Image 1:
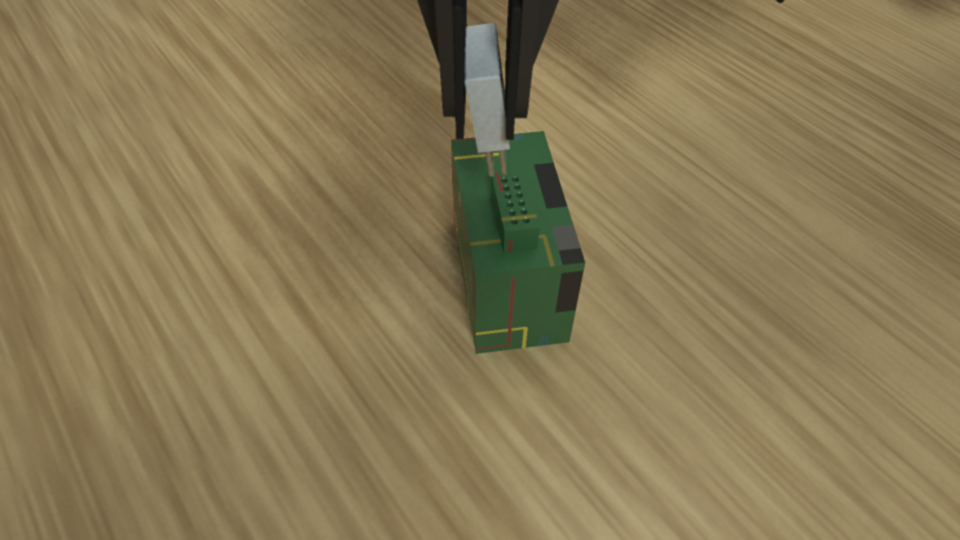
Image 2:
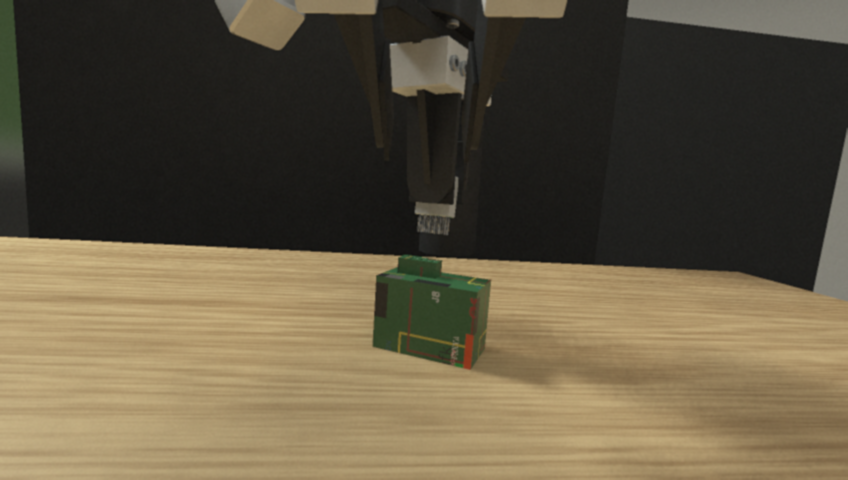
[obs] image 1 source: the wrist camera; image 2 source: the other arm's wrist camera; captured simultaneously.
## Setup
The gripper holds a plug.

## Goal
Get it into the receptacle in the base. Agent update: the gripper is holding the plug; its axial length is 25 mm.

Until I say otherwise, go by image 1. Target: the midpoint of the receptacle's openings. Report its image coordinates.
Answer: (514, 199)

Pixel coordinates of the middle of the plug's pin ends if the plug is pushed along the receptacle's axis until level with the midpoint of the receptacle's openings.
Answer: (495, 190)

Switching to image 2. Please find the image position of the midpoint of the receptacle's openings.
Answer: (420, 258)

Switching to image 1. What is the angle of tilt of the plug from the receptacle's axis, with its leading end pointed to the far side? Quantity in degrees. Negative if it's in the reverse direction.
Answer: 2

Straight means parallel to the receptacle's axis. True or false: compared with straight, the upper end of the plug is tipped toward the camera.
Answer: True

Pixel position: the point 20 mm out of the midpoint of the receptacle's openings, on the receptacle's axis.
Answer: (519, 127)

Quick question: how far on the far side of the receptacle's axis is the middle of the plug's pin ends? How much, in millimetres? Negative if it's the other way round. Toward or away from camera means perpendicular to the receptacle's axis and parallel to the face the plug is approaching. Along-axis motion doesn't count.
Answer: 2.5

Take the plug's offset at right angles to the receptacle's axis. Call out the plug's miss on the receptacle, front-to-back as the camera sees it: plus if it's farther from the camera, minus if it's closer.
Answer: +2.5 mm

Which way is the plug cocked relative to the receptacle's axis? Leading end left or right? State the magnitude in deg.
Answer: right, 8°

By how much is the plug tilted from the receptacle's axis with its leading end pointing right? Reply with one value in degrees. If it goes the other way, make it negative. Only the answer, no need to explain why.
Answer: 8

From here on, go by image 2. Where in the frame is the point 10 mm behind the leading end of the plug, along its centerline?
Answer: (435, 210)

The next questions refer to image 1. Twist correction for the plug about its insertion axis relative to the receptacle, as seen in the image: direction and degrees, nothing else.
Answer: counterclockwise 7°

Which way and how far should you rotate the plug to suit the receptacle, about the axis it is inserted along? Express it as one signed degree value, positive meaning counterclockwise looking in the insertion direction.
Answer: +7°

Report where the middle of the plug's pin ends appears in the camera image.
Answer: (496, 152)

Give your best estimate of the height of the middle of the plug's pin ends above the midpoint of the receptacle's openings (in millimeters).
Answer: 11.2 mm

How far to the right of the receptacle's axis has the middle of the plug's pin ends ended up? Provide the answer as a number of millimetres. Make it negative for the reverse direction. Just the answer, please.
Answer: -4.3

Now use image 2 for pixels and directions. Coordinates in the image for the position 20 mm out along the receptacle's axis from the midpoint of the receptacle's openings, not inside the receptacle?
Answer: (423, 212)

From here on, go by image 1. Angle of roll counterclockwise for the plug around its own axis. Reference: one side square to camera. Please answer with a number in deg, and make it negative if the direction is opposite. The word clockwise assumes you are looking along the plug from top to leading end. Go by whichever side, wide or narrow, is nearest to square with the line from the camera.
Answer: -4

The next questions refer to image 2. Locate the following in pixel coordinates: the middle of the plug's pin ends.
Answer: (432, 233)

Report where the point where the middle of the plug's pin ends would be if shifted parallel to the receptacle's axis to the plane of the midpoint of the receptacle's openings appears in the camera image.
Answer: (430, 258)

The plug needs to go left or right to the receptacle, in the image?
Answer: Left

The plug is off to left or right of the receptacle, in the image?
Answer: Right
